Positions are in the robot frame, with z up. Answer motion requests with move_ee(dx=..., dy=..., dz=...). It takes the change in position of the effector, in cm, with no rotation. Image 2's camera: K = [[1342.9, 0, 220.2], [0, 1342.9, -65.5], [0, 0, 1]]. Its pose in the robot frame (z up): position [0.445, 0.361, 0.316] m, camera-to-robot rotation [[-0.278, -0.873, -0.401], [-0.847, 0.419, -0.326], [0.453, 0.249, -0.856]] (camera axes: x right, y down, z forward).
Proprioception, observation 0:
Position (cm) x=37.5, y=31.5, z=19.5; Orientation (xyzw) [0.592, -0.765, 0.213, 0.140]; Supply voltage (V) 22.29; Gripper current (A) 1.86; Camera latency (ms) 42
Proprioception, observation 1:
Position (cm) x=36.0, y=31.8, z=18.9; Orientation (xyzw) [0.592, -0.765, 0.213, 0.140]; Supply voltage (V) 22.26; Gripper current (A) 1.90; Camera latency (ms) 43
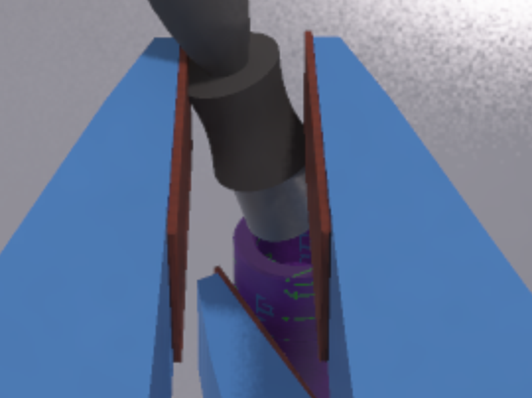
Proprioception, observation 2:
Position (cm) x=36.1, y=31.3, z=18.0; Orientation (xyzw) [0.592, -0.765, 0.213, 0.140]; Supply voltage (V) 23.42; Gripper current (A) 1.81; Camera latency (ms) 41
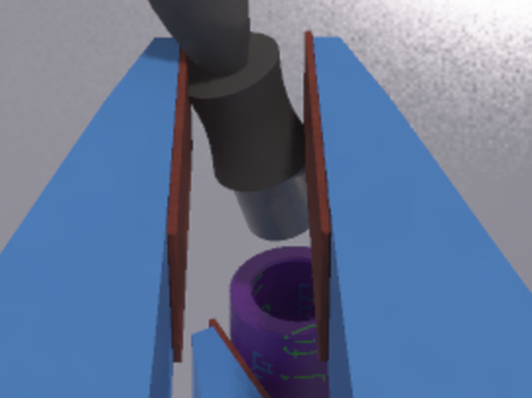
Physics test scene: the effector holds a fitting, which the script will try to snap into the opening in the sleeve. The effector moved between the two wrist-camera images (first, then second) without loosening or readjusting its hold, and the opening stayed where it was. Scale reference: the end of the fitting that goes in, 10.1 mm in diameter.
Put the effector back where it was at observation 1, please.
move_ee(dx=-0.1, dy=0.5, dz=0.9)
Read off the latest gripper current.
1.81 A
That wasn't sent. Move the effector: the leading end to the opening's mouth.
move_ee(dx=-1.1, dy=0.2, dz=0.0)
